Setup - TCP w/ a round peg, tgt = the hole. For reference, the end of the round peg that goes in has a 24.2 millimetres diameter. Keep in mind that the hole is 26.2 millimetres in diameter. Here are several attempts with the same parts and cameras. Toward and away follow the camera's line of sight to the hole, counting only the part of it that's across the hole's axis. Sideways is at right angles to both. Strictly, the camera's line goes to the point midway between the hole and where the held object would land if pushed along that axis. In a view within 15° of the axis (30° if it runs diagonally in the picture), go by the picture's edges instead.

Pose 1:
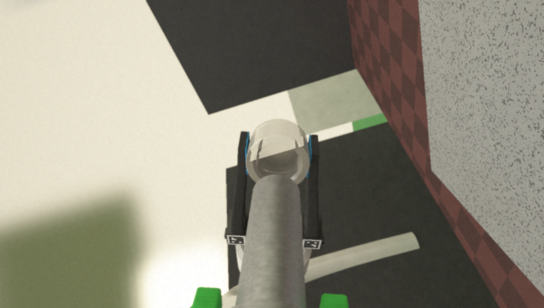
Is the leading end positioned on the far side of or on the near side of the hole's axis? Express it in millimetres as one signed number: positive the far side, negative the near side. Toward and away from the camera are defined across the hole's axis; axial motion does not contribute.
0
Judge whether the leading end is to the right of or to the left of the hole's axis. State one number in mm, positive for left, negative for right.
0
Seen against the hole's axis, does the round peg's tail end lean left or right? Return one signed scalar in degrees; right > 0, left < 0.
0
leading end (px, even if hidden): (276, 191)
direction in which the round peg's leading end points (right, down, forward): [0.04, -0.49, 0.87]

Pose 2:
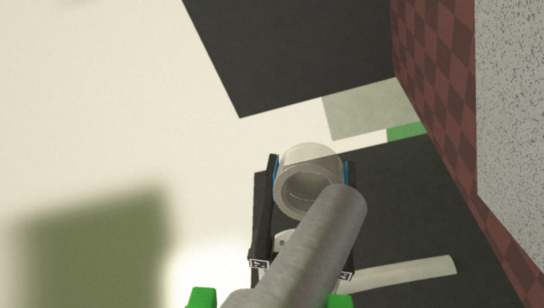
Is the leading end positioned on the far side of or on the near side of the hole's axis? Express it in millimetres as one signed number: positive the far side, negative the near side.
-1
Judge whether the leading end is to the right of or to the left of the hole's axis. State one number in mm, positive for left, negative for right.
-18
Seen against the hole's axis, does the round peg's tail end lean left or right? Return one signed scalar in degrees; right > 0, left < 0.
-20
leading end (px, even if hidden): (343, 202)
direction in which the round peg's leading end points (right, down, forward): [0.47, -0.42, 0.77]

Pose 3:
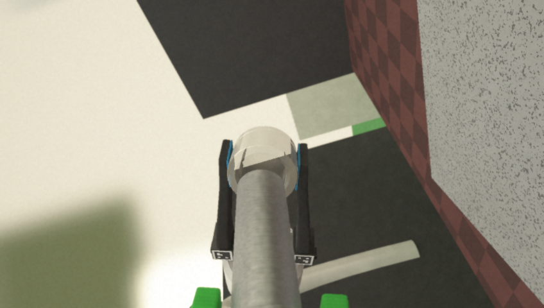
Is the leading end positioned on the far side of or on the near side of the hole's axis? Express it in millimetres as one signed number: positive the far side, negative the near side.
0
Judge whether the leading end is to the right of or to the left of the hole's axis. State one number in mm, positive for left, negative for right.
0
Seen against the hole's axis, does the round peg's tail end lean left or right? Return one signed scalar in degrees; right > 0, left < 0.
6
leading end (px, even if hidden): (260, 186)
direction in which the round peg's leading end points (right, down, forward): [-0.06, -0.54, 0.84]

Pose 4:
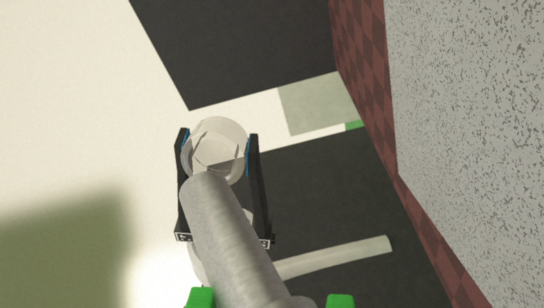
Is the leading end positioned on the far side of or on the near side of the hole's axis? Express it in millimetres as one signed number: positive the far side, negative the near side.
-5
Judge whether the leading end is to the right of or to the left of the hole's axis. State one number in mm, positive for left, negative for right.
0
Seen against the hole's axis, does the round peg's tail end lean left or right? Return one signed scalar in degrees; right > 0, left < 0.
28
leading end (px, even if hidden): (202, 188)
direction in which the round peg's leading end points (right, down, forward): [-0.43, -0.53, 0.73]

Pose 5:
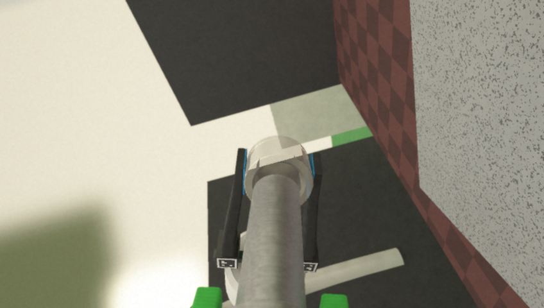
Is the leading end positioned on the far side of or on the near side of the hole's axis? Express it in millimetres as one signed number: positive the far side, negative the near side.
-2
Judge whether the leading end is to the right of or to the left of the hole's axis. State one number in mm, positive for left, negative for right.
1
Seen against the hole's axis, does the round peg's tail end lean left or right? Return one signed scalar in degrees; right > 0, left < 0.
-3
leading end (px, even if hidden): (276, 191)
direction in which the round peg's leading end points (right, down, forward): [0.04, -0.49, 0.87]

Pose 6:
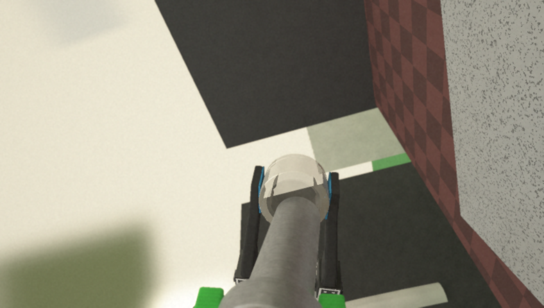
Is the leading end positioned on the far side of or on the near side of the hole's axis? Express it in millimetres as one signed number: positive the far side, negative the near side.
6
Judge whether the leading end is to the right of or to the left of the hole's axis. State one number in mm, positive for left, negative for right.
-3
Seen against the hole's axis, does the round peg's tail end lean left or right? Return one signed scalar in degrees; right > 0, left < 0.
-4
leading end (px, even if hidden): (297, 215)
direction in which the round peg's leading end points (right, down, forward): [0.18, -0.27, 0.95]

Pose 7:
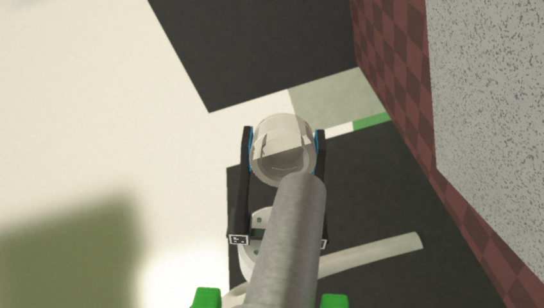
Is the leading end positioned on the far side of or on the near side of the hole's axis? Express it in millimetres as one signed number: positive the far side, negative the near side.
4
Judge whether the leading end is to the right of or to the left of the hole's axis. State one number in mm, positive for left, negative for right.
-10
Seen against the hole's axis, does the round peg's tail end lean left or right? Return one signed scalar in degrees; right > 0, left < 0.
-10
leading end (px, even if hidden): (302, 188)
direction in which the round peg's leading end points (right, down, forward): [0.20, -0.53, 0.83]

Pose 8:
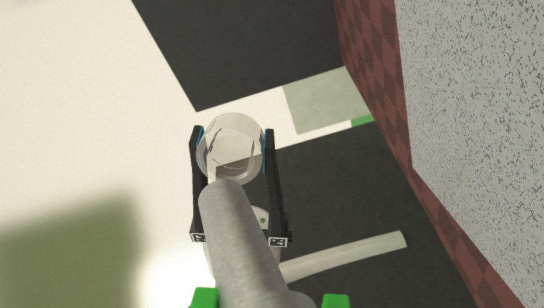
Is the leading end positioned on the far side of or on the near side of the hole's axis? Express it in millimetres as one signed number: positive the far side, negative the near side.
7
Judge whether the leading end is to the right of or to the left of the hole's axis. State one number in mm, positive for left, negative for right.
-2
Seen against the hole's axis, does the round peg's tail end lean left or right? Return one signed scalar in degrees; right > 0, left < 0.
19
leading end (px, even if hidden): (221, 197)
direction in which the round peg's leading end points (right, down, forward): [-0.31, -0.44, 0.84]
